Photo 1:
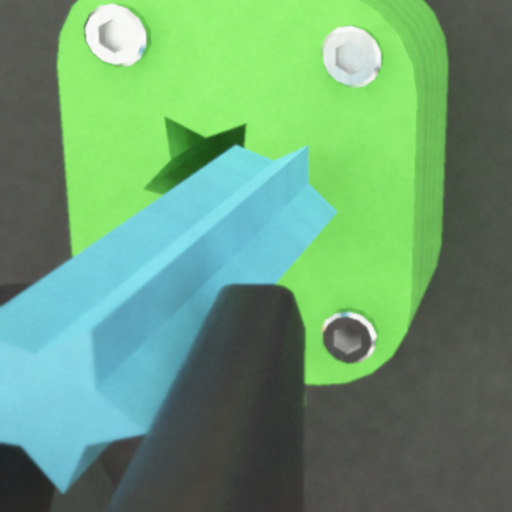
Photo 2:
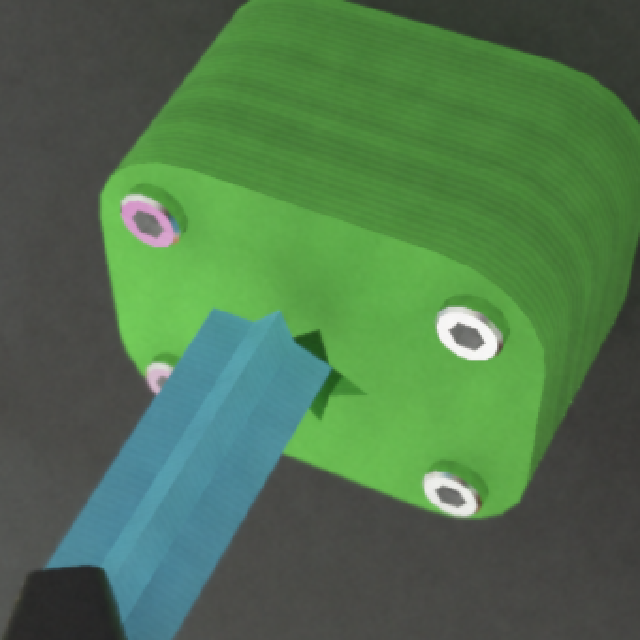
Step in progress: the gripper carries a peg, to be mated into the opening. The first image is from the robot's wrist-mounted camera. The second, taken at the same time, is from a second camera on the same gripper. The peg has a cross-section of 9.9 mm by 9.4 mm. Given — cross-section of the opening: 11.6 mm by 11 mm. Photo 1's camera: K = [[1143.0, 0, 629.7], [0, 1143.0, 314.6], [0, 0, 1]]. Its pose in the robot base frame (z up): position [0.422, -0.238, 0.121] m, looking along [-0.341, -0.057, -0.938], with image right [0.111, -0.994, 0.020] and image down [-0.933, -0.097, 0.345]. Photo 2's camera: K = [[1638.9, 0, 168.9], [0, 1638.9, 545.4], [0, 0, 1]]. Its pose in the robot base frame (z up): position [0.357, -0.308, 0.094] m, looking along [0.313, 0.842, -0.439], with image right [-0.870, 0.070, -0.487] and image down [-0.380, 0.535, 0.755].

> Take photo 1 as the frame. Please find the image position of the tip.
[277, 193]
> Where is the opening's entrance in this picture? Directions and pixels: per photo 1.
[207, 174]
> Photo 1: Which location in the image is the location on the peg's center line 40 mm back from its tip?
[60, 391]
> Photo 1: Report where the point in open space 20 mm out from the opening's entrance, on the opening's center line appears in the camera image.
[117, 237]
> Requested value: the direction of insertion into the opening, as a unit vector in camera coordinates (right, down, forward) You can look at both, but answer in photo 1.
[-0.02, -0.35, 0.94]
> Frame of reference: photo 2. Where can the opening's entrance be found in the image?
[299, 369]
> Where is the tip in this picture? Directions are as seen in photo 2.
[269, 349]
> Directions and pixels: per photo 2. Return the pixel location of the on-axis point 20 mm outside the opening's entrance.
[177, 559]
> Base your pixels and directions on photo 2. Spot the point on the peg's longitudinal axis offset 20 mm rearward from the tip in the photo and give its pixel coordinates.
[141, 557]
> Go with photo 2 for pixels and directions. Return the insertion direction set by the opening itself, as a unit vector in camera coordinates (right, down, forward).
[0.49, -0.75, 0.44]
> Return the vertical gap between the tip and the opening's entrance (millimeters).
4.6 mm
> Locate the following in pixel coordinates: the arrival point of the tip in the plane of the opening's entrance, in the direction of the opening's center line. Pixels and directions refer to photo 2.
[296, 307]
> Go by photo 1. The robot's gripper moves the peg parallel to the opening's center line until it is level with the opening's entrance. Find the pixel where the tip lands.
[291, 181]
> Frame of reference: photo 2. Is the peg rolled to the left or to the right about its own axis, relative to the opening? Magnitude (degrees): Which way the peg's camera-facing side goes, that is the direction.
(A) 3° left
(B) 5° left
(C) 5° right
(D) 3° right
B
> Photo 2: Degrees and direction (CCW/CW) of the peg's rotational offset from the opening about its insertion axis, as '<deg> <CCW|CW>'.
5 CCW
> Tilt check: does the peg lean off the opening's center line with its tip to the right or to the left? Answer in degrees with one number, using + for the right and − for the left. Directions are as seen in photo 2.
-1
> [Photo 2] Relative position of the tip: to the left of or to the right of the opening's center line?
Left
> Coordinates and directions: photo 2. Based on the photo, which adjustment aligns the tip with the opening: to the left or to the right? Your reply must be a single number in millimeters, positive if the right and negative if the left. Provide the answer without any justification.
2.8
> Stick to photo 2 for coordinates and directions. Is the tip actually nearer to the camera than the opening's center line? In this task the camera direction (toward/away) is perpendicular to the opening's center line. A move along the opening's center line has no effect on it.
Yes
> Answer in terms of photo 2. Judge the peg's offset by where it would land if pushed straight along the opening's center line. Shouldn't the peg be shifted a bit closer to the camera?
No
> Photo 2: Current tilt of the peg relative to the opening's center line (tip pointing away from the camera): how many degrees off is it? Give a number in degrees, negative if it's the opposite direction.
-1
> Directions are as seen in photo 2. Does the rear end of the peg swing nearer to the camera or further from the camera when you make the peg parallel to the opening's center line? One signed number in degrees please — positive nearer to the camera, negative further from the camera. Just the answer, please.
1
